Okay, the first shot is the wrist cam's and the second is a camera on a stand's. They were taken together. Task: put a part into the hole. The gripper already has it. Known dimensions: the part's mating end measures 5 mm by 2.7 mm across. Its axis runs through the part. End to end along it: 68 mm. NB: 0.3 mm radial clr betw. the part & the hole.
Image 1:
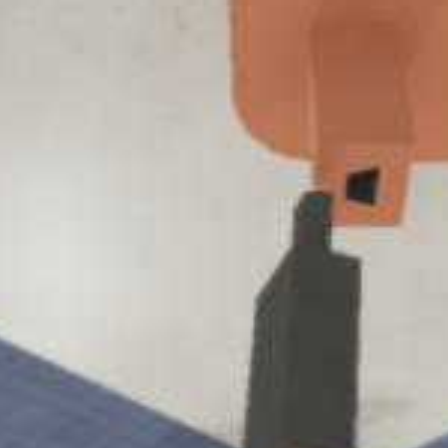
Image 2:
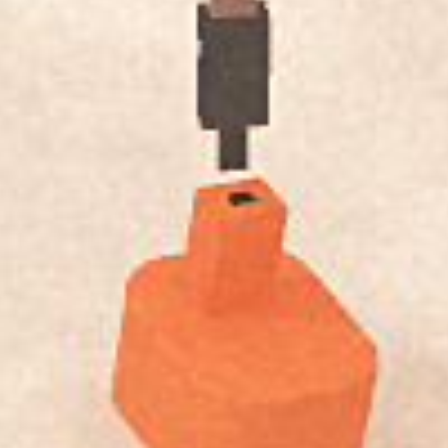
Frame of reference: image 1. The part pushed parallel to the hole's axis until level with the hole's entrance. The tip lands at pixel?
[311, 183]
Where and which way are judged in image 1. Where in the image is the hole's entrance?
[361, 187]
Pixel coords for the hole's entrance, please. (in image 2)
[242, 198]
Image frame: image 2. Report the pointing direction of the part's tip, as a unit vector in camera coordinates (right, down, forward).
[0.04, 0.81, 0.58]
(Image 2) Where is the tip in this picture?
[232, 166]
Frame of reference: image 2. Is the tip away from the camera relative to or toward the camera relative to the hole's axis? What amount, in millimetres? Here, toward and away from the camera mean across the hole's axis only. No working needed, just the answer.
away, 4.5 mm
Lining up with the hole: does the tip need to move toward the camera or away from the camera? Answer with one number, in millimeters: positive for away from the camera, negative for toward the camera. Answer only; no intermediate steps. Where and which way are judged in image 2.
-4.5
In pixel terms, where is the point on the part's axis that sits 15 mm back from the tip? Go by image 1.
[303, 333]
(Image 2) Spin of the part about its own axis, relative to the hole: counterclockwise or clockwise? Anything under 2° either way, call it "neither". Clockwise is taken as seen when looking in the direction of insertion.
clockwise
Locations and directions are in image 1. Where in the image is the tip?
[311, 202]
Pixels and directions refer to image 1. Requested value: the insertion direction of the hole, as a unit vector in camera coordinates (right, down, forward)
[-0.01, -0.80, 0.61]
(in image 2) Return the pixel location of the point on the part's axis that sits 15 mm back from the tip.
[232, 85]
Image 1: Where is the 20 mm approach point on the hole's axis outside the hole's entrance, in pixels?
[374, 348]
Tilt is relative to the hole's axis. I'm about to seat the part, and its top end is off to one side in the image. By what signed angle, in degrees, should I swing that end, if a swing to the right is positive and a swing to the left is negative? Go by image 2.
7.5°
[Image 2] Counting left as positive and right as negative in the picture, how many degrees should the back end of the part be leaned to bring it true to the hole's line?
-7.5°
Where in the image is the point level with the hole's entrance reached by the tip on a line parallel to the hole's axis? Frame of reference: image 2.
[229, 180]
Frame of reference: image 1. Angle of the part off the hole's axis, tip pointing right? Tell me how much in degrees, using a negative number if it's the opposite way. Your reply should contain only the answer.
4.8
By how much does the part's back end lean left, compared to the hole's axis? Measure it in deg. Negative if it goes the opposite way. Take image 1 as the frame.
4.8
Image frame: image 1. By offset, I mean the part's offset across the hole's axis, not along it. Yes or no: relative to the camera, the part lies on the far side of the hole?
No
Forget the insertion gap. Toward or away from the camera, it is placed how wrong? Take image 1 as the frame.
Too much toward the camera
